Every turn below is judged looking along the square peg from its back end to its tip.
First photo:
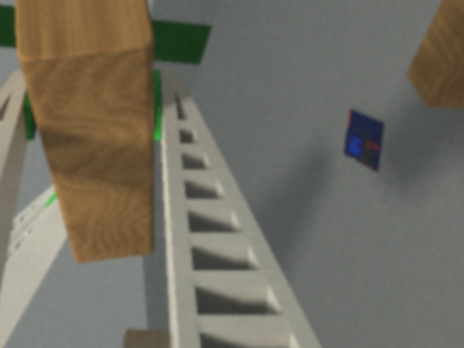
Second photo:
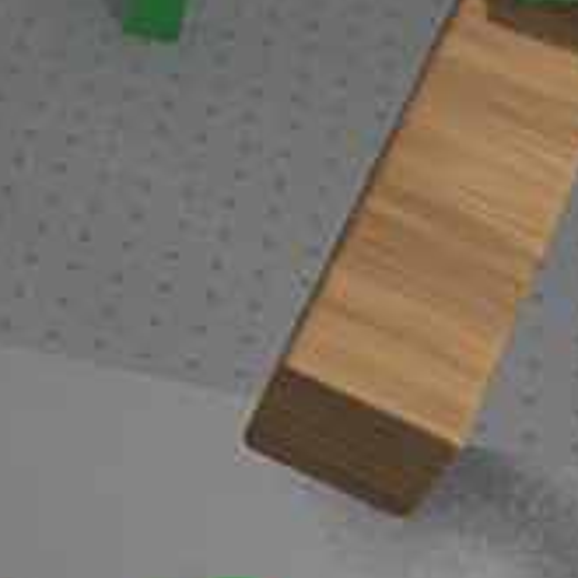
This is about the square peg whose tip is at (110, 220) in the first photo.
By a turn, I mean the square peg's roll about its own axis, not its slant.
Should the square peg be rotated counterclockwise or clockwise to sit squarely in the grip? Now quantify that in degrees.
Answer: Clockwise, 7°

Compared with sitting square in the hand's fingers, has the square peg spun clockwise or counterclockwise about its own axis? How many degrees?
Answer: Counterclockwise, 7°

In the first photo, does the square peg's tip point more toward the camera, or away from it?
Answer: Away
